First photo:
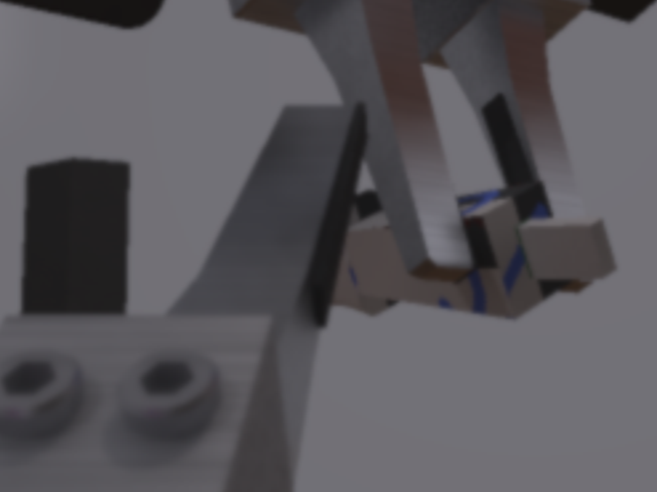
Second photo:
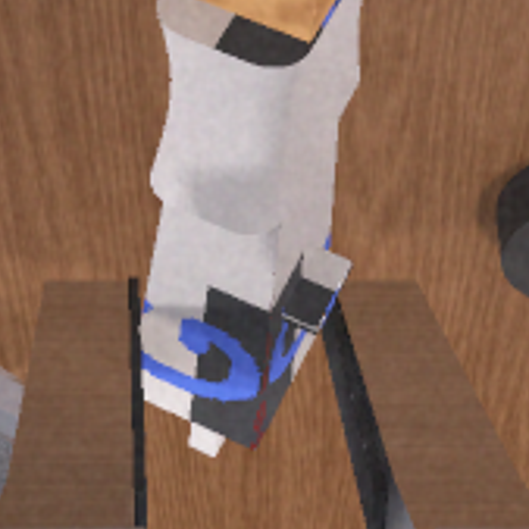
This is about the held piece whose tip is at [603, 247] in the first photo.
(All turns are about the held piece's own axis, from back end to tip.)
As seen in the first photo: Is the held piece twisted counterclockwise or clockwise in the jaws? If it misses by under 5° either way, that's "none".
Counterclockwise
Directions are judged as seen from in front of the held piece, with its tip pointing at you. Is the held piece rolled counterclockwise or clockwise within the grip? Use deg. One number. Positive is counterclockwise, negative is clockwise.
28
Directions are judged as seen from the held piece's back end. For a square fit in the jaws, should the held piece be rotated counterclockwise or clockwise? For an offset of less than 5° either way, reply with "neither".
Counterclockwise
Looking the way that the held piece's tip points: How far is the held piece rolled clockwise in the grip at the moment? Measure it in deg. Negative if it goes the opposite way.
28
